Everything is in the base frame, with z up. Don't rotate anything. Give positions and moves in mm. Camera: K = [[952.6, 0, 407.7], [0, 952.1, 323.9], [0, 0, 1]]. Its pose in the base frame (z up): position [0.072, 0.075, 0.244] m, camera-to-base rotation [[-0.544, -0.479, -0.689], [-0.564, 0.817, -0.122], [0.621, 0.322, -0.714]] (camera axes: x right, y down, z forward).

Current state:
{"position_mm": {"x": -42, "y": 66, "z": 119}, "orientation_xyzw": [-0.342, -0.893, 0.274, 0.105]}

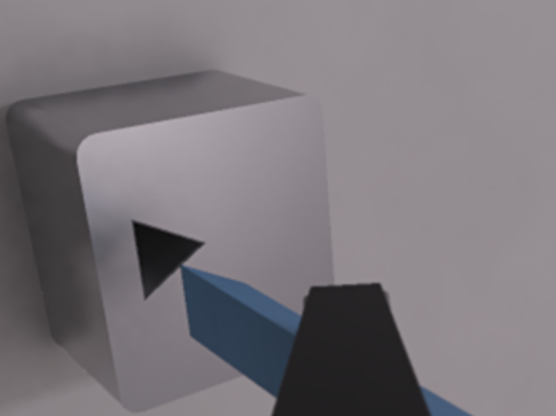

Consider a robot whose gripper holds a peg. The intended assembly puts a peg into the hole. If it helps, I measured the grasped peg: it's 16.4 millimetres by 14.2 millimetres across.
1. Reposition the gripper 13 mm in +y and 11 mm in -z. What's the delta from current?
{"x": 0, "y": 13, "z": -11}
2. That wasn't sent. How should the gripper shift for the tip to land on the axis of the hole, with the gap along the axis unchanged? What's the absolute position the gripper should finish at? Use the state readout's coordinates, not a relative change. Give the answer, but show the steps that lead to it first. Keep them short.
Now at {"x": -42, "y": 66, "z": 119}
Move by {"x": -1, "y": -2, "z": 0}
x: -42 - 1 = -43
y: 66 - 2 = 64
z: 119 + 0 = 119
=> {"x": -43, "y": 64, "z": 119}
